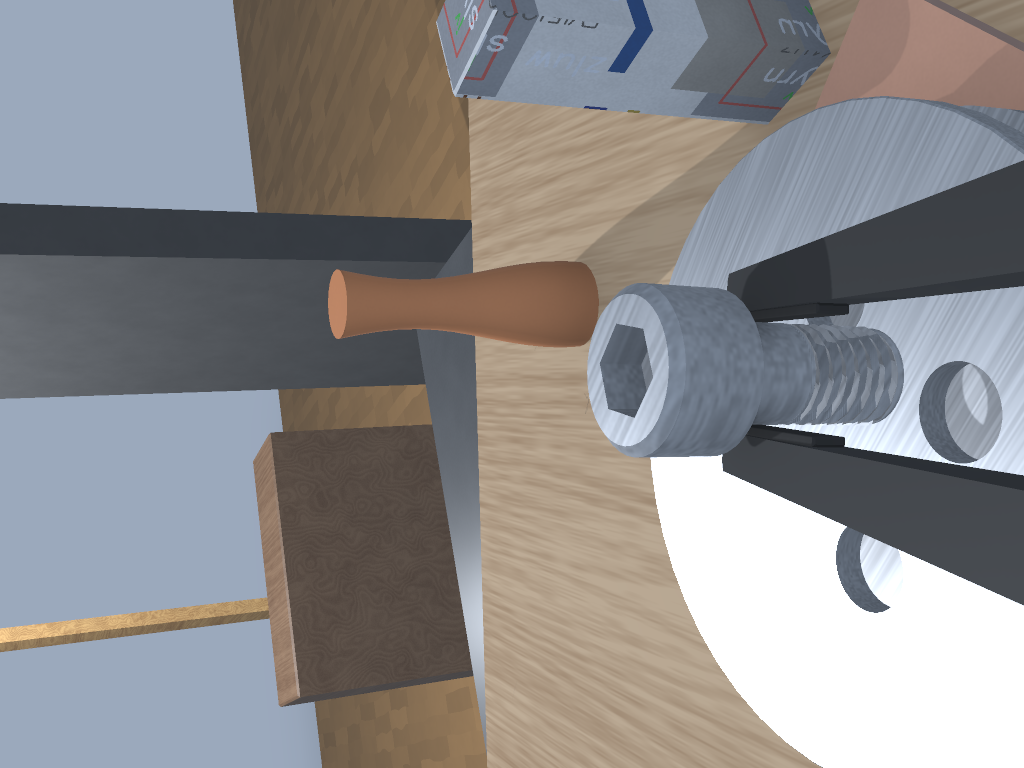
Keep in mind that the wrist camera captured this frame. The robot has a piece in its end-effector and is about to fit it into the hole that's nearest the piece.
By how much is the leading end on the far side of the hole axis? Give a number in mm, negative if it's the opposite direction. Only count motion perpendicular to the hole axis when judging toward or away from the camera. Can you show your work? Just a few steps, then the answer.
Leading end at (869,376), hole at (958,412)
Gap along the axis ≈ 19.6 mm
Pushed straight in, it lands at (958,373)
Its miss has a component of 1.8 px to the near side
Scale that way ≈ 4.82 px/mm
Offset = 1.8 / 4.82 = 0.4 mm
Final answer: -0.4
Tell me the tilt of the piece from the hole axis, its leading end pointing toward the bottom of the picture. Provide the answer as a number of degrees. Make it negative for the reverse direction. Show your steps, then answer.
Leading end at (869,376)
30 mm back along its center line: (716,372)
If it were straight, that would be at (714,382)
The difference has a component of 9.7 px toward the top of the picture
At about 6.75 px/mm, that's 9.7 / 6.75 = 1.4 mm
Its tail end leans asin(1.4 / 30) = 3° that way, so its leading end points toward the bottom of the picture
Final answer: 3
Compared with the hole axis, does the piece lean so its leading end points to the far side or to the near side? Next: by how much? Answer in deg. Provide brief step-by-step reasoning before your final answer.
If it were straight, the piece would be seen about 46° from end-on
It's seen about 45° from end-on
Its tail end leans 46 - 45 = 1° to the near side, so its leading end points to the far side
Final answer: 1 deg to the far side
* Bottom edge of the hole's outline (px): (962,463)
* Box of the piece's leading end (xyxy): [836, 331, 904, 421]
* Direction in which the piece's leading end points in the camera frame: [0.90, 0.02, 0.43]
